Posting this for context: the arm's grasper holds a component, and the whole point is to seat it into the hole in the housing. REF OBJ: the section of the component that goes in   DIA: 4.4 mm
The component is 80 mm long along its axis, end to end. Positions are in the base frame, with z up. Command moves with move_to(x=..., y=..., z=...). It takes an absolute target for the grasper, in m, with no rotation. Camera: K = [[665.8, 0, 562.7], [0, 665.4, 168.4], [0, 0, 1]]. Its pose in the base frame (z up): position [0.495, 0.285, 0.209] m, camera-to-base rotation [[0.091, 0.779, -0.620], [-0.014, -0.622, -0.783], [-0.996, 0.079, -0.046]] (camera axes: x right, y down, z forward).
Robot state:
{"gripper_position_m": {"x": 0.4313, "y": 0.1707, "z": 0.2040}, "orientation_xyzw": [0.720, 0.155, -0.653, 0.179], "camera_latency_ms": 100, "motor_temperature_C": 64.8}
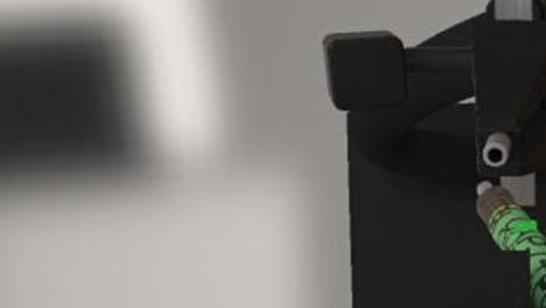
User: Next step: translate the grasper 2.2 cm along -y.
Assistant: move_to(x=0.4313, y=0.1487, z=0.2040)

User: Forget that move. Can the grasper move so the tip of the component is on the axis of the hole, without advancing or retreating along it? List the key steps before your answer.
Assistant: Now at {"x": 0.4313, "y": 0.1707, "z": 0.2040}
Move by {"x": 0.0000, "y": 0.0000, "z": 0.0001}
x: 0.4313 + 0.0000 = 0.4313
y: 0.1707 + 0.0000 = 0.1707
z: 0.2040 + 0.0001 = 0.2041
=> move_to(x=0.4313, y=0.1707, z=0.2041)

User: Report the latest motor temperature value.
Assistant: 64.8 C
